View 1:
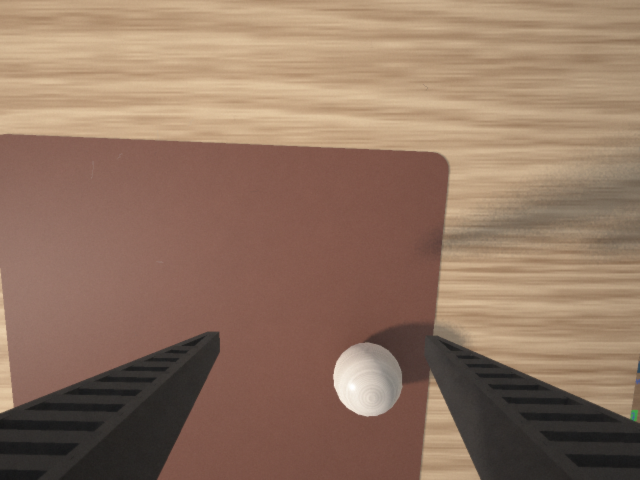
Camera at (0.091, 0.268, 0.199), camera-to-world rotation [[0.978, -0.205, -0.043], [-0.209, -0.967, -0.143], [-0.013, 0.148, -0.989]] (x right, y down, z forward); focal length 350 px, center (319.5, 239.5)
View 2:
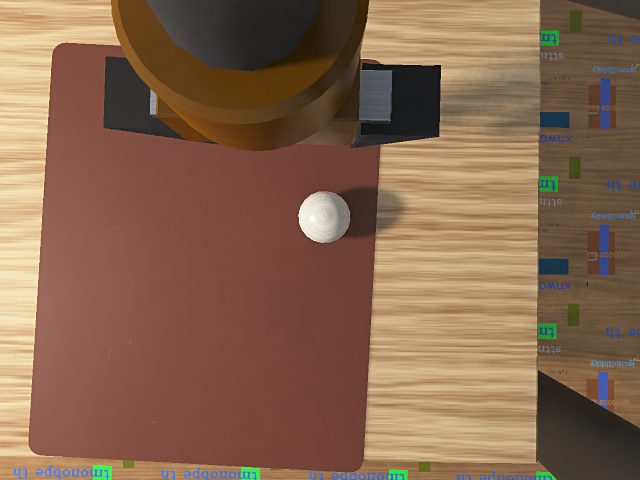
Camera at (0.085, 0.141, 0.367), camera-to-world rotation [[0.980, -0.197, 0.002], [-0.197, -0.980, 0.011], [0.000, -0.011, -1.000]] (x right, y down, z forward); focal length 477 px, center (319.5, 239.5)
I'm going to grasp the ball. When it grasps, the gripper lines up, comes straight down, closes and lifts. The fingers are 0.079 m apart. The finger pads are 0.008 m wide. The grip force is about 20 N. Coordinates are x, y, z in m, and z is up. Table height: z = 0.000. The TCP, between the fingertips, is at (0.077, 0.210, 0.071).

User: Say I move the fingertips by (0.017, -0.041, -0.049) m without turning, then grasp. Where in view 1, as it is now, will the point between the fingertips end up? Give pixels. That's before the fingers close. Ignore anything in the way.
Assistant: (369, 367)

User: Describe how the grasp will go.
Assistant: It's held firmly, and lifts cleanly.

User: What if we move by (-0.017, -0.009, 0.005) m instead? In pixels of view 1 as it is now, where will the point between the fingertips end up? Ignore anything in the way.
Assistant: (281, 380)

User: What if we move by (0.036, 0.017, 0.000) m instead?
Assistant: (406, 284)

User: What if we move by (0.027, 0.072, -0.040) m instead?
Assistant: (348, 152)

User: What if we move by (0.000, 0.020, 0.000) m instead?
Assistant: (311, 295)

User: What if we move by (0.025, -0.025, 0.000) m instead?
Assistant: (398, 390)

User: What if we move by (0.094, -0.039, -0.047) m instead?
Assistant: (514, 337)
